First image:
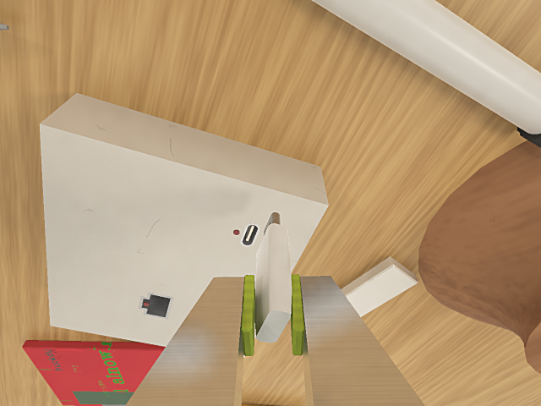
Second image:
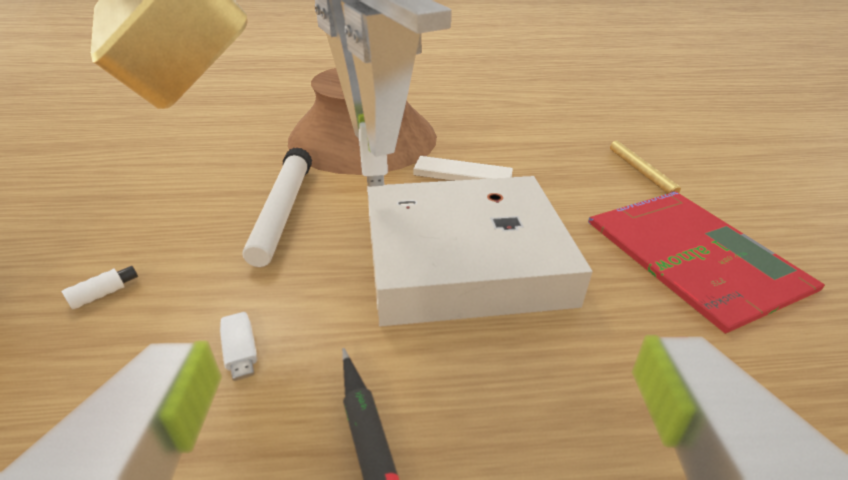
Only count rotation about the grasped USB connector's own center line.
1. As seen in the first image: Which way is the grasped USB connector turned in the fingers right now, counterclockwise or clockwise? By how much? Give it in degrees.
clockwise, 19.5 degrees
